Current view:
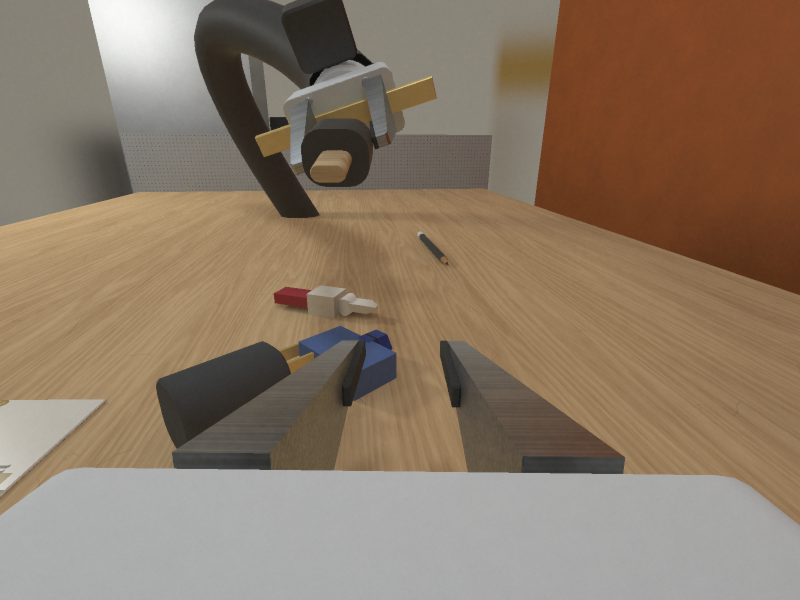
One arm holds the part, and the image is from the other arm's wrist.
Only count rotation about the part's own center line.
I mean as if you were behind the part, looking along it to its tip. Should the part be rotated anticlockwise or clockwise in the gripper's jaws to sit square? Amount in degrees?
clockwise, 17 degrees
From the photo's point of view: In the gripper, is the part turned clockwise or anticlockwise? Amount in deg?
clockwise, 17 degrees
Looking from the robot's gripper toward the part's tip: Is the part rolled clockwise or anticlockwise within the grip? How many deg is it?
anticlockwise, 17 degrees
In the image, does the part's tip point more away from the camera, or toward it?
toward
